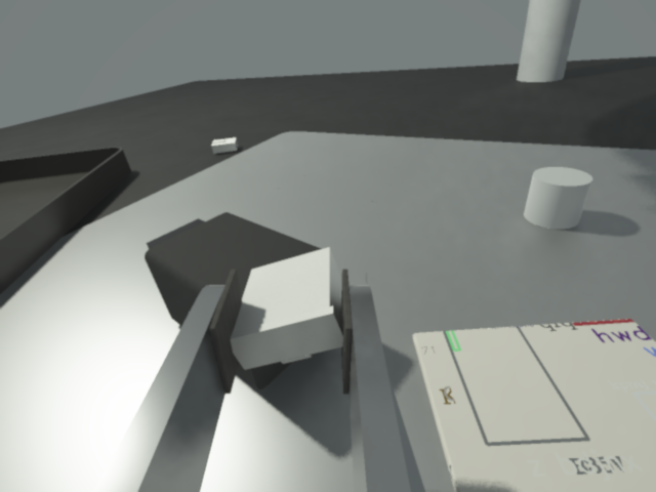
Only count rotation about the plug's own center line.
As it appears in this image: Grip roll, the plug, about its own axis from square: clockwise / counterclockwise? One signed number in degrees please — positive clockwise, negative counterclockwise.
-18.8

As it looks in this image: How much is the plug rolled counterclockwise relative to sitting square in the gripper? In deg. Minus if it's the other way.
18.8

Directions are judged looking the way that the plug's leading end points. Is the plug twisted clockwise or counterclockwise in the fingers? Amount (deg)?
Counterclockwise, 18.8°
